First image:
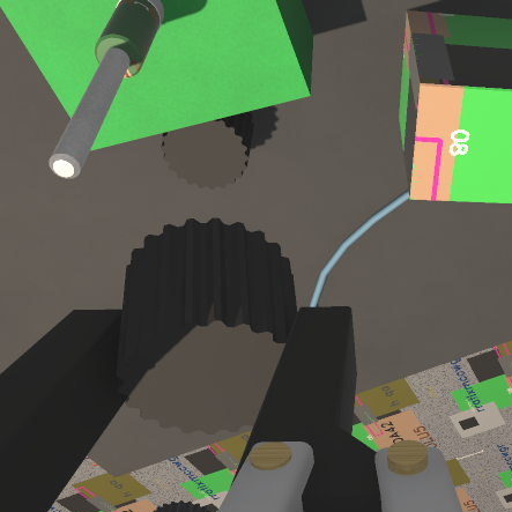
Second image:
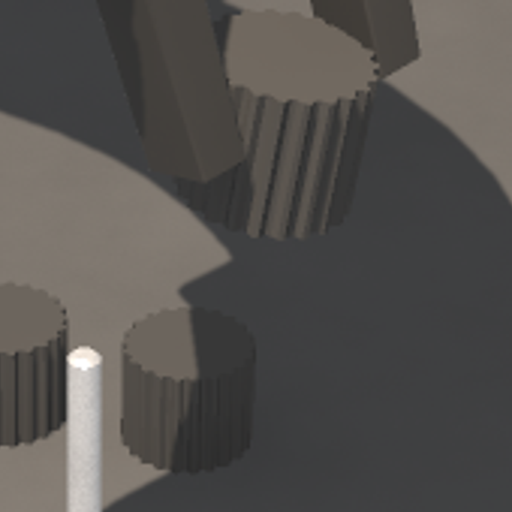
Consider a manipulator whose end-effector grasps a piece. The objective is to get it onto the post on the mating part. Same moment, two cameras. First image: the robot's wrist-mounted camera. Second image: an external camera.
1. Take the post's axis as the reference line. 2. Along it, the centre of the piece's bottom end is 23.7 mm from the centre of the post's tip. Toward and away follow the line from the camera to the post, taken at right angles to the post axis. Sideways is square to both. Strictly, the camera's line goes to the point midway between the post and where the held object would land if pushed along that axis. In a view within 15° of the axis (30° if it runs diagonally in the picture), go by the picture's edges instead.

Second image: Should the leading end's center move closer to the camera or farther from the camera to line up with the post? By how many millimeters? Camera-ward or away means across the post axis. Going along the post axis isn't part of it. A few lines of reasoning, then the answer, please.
The second image: leading end at (262, 190), post at (84, 353)
The first image: leading end at (212, 280), post at (63, 168)
Let g be the gap along the axis, d the offset away from the second image's camera, and s the offset to the right in the second image
s ≈ 27.7 mm
In the second image it looks 25.5 mm out along the axis: 0.83 g + 0.56 d - 0.02 s = 25.5
In the first image it looks 6.5 mm out along the axis: 0.59 g - 0.81 d + 0.06 s = 6.5
Solving: g = 23.7 mm, d = 11.3 mm
So: closer, 11.3 mm

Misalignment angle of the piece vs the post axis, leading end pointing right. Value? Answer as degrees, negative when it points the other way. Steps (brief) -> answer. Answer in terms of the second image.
Leading end at (262, 190)
20 mm back along its center line: (284, 78)
If it were straight, that would be at (266, 77)
The difference has a component of 17.6 px right
At about 6.51 px/mm, that's 17.6 / 6.51 = 2.7 mm
Its back end leans asin(2.7 / 20) = 8° that way, so its leading end points left
So: -8

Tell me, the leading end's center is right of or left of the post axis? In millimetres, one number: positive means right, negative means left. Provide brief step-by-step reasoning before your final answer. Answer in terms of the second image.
Leading end at (262, 190), post at (84, 353)
Gap along the axis ≈ 23.7 mm
Pushed straight on, it lands at (257, 318)
Its miss has a component of 172.1 px right
Scale that way ≈ 6.21 px/mm
Offset = 172.1 / 6.21 = 27.7 mm
So: 27.7
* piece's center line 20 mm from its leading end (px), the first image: (213, 364)
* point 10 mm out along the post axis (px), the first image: (49, 197)
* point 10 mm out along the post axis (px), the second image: (84, 300)
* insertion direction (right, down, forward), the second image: [0.00, 0.74, 0.68]
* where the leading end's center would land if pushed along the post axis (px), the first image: (226, 206)
